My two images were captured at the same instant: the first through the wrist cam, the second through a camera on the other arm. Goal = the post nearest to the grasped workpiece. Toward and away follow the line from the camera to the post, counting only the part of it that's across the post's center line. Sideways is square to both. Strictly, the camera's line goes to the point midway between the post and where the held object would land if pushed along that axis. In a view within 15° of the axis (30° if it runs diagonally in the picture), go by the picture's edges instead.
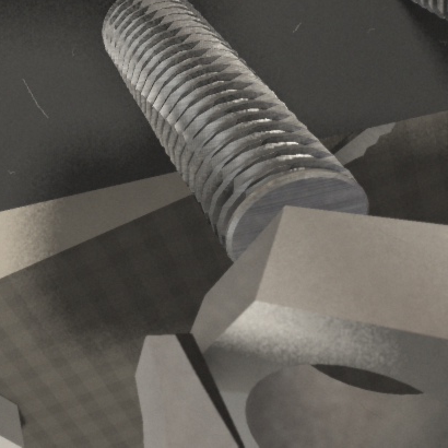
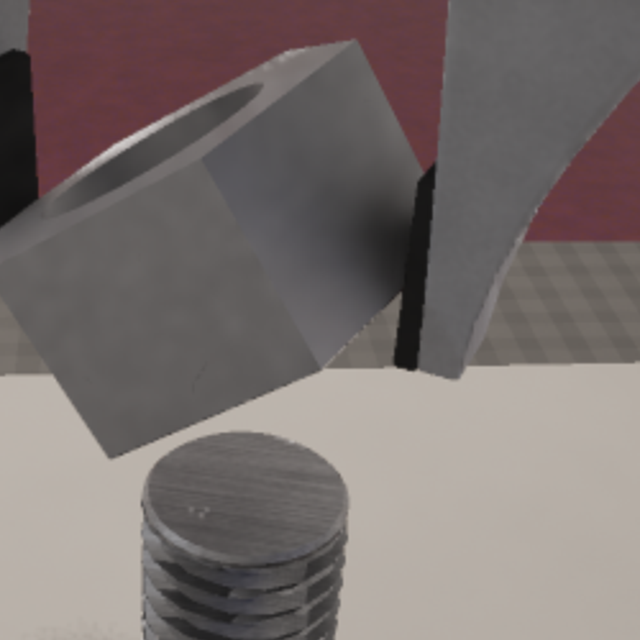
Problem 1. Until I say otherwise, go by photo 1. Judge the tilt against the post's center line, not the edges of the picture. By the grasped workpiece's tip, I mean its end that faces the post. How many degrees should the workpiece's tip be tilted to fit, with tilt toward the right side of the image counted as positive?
-26.5°

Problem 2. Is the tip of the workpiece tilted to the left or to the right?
The tip is tilted to the right.
